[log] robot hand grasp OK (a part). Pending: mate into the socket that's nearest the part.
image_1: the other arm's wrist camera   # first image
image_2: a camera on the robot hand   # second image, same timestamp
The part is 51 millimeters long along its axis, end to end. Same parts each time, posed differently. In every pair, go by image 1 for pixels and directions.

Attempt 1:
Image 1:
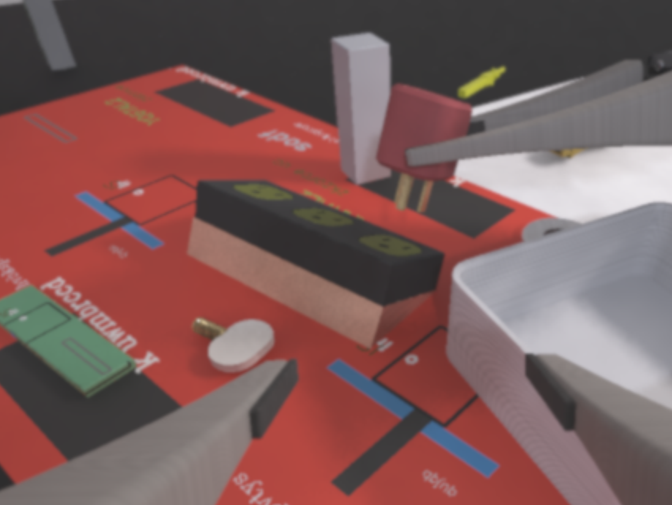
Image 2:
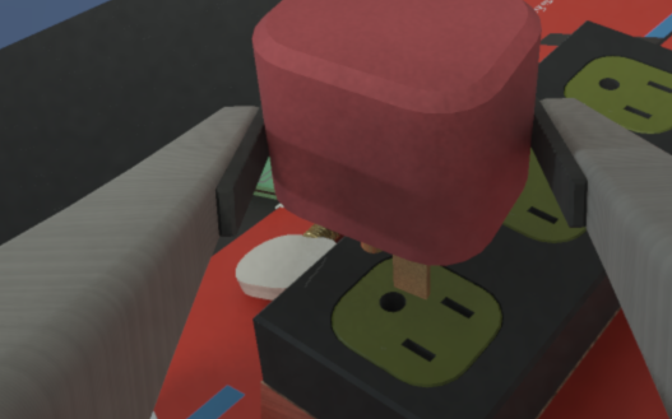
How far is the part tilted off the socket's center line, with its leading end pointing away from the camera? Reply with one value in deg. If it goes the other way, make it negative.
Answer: 0
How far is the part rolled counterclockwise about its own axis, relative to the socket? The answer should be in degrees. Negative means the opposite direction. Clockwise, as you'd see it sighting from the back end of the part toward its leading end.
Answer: 9
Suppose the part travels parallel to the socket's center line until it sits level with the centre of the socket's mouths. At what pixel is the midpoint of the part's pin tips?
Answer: (396, 247)

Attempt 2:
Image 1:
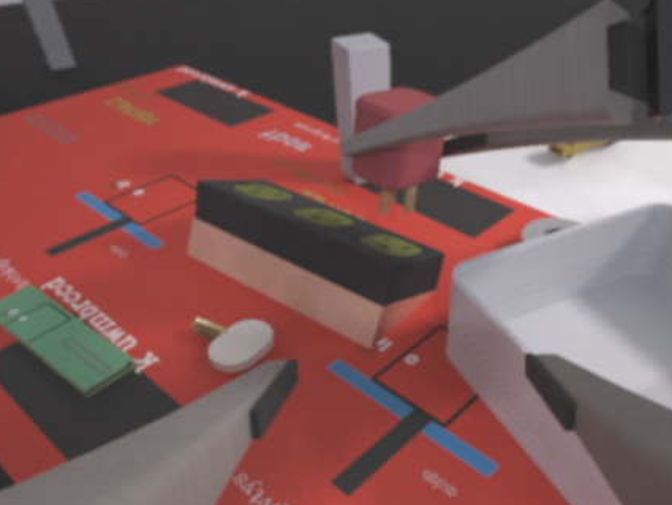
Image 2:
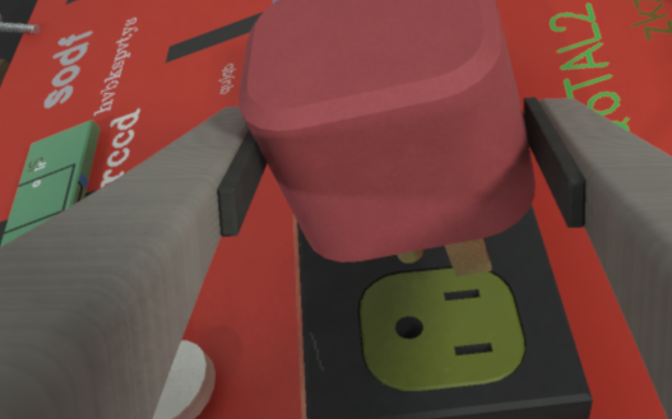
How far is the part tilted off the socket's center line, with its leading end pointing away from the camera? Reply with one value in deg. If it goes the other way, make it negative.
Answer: 13
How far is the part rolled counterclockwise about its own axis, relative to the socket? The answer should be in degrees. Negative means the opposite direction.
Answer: -6
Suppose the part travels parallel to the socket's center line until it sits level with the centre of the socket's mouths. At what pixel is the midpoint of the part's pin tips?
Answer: (385, 241)

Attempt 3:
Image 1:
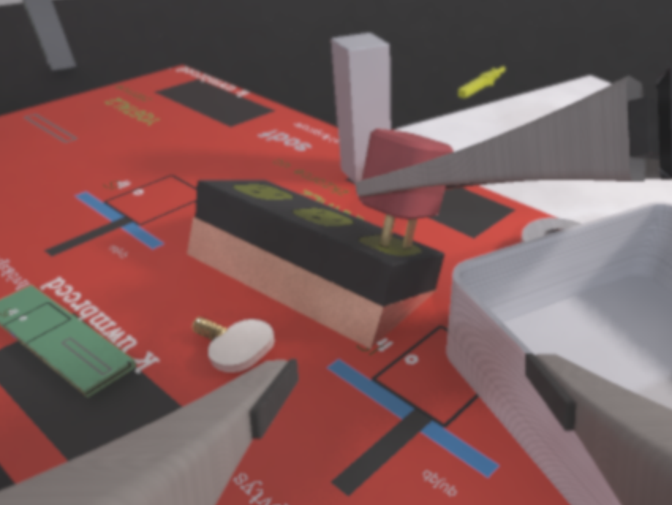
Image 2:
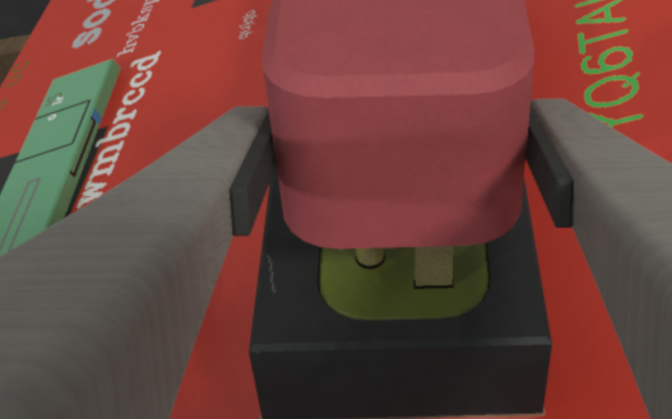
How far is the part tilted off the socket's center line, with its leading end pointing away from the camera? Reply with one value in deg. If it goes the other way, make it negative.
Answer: 0
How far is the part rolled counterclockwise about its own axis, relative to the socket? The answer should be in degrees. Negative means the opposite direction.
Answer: 0
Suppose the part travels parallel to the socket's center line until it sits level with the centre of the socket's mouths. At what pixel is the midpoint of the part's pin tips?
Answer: (390, 244)
